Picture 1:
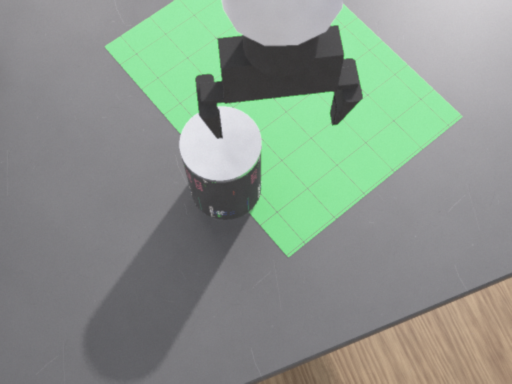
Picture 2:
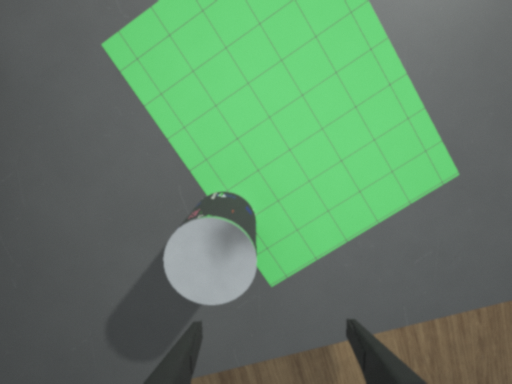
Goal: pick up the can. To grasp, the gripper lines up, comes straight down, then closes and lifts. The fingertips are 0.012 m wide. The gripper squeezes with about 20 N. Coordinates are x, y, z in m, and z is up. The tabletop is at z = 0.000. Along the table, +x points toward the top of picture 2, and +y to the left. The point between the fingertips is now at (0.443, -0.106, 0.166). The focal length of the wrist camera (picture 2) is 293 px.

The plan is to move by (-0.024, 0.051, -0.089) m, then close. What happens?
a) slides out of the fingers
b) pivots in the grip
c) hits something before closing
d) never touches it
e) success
a
